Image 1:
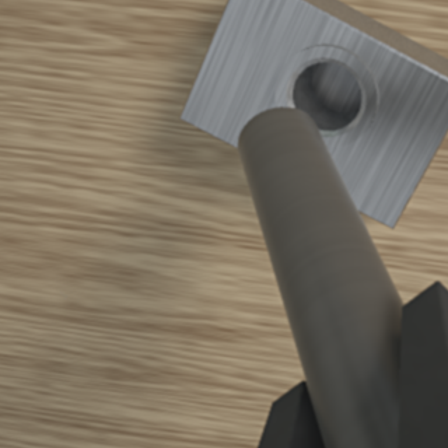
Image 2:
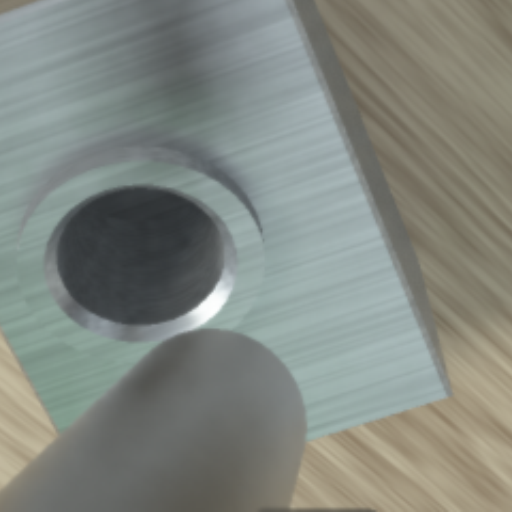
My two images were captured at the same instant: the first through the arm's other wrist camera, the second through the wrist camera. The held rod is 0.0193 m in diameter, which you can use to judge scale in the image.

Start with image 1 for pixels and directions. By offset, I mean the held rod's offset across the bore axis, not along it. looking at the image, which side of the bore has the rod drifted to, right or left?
left
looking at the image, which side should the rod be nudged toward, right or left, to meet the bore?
right
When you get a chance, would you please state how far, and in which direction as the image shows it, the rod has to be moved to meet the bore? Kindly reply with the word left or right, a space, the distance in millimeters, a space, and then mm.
right 5 mm
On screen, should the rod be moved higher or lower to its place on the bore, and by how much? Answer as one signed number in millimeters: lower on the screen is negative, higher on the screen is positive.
+5 mm
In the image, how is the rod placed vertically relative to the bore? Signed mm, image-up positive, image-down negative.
-5 mm
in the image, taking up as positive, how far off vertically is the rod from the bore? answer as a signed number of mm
-5 mm
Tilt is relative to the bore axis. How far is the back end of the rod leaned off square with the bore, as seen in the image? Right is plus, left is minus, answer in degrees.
27°
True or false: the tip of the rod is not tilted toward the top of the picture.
False
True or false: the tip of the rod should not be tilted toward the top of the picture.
True
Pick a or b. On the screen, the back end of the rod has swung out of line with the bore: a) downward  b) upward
a
